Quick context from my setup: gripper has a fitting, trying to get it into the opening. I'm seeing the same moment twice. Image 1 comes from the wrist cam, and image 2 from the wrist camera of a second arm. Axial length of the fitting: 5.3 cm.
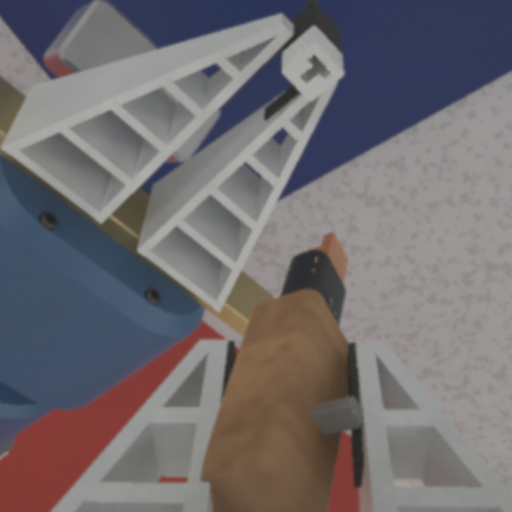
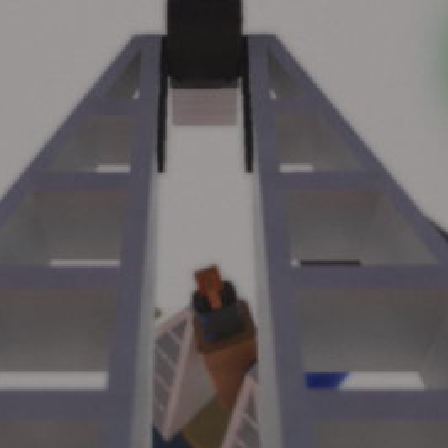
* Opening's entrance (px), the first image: (312, 72)
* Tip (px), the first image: (325, 249)
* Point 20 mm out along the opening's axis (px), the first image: (314, 119)
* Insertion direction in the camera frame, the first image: [0.02, -0.69, 0.73]
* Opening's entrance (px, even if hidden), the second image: (204, 100)
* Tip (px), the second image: (207, 278)
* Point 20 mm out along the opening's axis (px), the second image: (205, 172)
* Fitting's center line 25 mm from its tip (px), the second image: (226, 333)
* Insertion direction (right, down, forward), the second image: [-0.01, -0.70, -0.72]
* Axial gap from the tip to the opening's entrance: 6.38 cm
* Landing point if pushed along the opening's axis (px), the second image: (207, 89)
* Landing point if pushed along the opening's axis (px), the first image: (318, 65)
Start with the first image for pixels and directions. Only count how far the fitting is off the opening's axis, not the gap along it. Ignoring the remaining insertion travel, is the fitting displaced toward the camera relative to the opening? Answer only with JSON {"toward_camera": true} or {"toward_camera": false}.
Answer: {"toward_camera": true}
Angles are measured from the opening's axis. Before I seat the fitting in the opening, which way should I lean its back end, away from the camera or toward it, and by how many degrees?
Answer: Away from the camera, by 5 degrees.
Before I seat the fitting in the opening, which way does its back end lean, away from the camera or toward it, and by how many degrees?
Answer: Toward the camera, by 5 degrees.
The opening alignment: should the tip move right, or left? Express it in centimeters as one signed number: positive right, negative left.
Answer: -0.13
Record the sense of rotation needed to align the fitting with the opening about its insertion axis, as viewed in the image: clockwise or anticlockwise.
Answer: anticlockwise
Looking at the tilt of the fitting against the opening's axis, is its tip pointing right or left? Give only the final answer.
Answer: Right
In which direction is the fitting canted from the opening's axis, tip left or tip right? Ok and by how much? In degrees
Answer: 9° right
